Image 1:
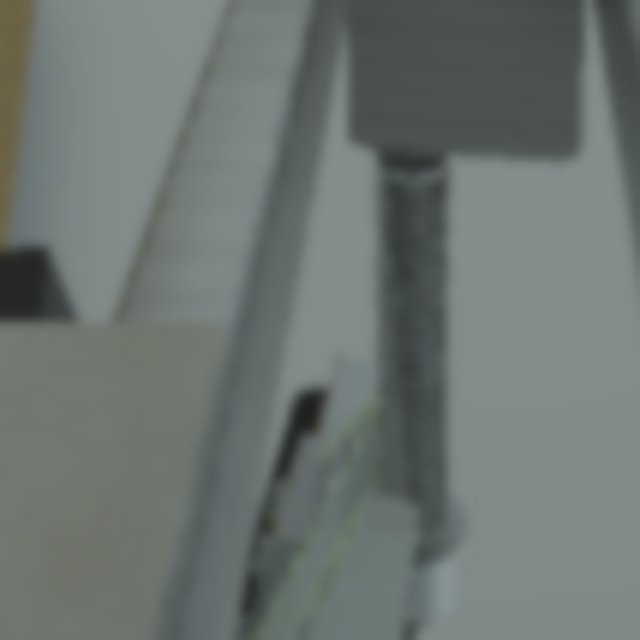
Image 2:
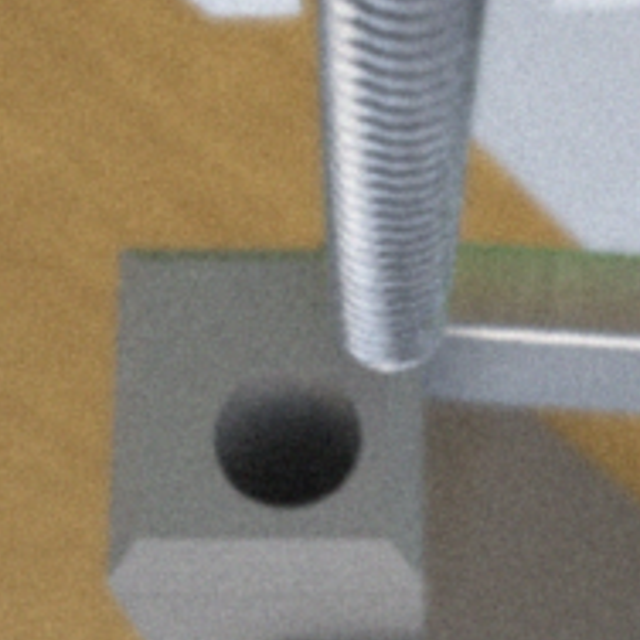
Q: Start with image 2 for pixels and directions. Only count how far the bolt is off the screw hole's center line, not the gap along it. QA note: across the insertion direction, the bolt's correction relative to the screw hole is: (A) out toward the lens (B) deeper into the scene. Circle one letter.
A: A
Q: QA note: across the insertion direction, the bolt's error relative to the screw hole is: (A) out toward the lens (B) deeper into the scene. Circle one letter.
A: B
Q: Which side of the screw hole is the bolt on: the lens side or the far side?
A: the far side
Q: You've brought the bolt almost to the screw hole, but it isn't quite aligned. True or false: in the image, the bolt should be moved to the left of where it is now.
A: True
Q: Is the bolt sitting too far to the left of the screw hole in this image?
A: No
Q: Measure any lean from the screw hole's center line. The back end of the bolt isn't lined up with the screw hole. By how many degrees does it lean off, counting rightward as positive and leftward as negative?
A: +3°
